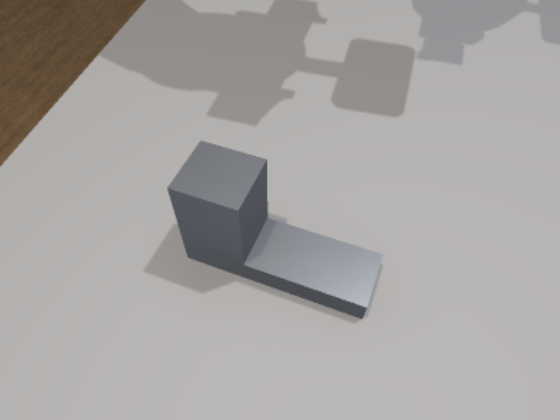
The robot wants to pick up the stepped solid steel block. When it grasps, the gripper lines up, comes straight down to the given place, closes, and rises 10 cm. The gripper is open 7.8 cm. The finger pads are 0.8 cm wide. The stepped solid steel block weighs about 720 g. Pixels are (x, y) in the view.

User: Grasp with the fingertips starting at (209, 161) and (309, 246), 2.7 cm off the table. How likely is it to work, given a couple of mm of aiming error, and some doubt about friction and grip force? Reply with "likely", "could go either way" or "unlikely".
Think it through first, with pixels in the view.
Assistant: Way in: clear.
The fingers overlap it by 3.0 cm from their tips.
They meet a corner or a slope.
That's too steep for friction to hold.
Answer: unlikely
